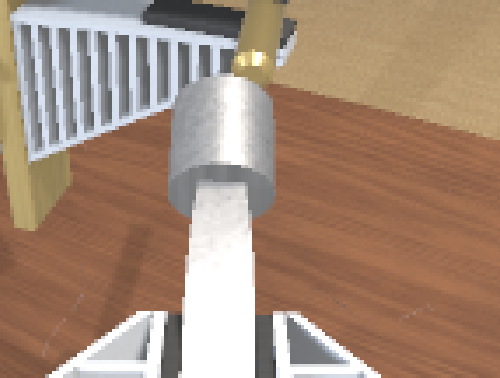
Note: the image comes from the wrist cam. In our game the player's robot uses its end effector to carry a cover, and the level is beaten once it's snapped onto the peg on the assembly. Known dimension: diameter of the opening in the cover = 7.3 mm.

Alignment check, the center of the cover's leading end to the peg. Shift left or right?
right
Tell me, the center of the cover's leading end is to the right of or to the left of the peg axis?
left
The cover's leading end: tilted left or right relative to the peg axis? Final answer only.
left
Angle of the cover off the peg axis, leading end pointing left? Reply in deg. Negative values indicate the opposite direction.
9
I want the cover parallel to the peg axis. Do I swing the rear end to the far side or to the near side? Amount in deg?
near side, 15 deg
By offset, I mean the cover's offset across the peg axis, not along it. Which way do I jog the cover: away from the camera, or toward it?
toward
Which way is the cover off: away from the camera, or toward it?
away
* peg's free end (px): (251, 75)
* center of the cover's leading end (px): (223, 107)
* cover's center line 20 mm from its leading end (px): (220, 221)
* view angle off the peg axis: 31 deg
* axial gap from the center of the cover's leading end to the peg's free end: 8 mm
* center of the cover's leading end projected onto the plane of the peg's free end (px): (229, 80)
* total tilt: 18 deg
